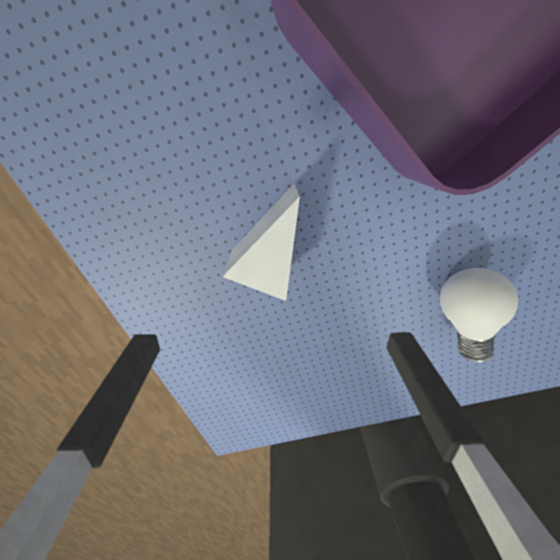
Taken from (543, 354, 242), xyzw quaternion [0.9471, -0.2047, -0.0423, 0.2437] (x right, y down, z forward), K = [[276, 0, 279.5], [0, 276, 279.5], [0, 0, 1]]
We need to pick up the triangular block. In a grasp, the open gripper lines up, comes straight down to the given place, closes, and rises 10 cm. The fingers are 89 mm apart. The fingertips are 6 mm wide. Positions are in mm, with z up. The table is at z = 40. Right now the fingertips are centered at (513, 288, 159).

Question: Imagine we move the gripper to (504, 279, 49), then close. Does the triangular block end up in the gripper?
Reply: Yes
